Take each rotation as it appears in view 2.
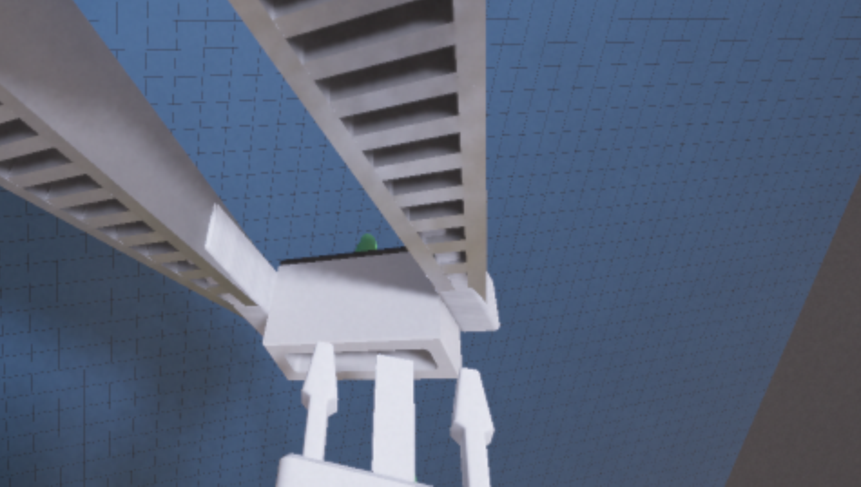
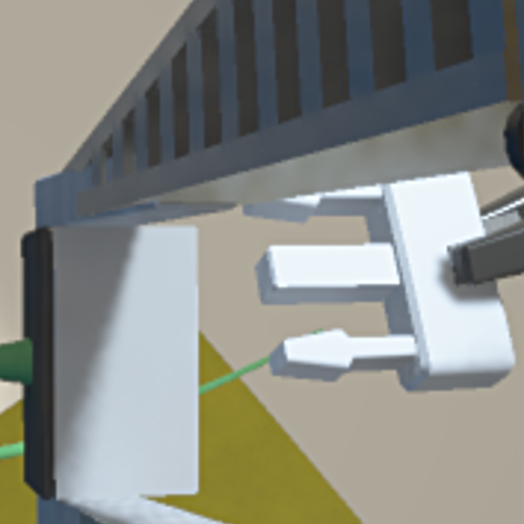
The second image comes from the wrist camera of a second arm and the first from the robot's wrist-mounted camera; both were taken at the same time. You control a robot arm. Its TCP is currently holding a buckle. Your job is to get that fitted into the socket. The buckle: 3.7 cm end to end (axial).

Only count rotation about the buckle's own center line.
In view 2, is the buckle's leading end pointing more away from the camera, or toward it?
toward
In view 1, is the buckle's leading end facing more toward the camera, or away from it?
away
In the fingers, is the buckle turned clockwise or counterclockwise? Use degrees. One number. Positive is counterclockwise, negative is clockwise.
+27
